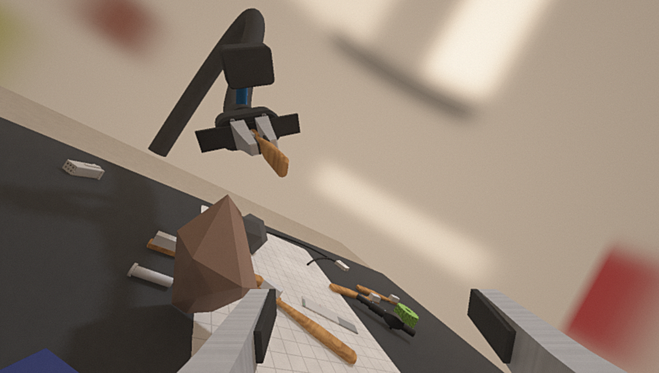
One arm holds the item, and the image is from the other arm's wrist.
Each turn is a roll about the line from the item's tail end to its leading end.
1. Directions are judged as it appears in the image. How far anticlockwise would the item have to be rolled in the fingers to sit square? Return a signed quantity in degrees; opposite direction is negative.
17
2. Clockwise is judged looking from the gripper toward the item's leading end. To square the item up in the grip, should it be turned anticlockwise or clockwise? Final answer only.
Clockwise
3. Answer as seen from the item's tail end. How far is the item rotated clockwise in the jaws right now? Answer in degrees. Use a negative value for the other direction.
-17
